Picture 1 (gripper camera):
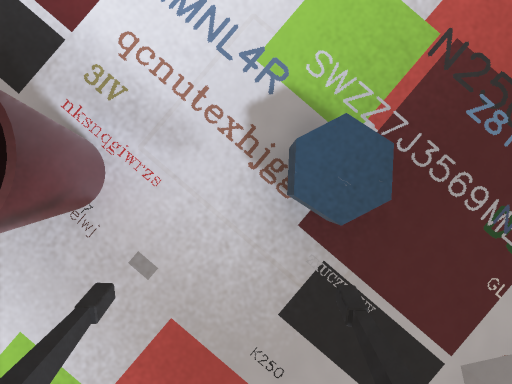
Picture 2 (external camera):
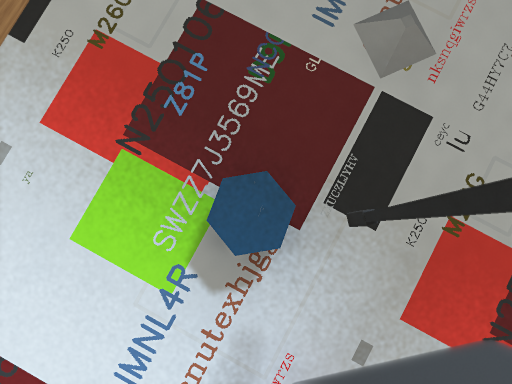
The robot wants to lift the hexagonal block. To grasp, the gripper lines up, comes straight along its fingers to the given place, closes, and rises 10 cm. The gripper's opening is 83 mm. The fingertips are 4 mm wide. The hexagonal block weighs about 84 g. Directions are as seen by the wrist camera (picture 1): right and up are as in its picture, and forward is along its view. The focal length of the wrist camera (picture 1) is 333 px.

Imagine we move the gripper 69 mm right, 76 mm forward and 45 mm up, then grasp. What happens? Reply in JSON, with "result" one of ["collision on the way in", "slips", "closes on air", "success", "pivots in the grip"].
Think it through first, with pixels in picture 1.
Open fingertips: (283, 178) and (420, 180)
Their height above the table: 19 mm
Way in: clear.
The fingers overlap it by 18 mm from their tips.
Width at the pads: 53 mm
Once gripped, the pads press on it head-on.
Weight: about 84 g
Center of mass: (335, 171)
The pads can hold that.
Answer: {"result": "success"}

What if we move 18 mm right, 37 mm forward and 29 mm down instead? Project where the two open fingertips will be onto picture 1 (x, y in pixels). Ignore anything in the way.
(184, 328) and (354, 330)

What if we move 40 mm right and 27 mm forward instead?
(228, 273) and (409, 275)
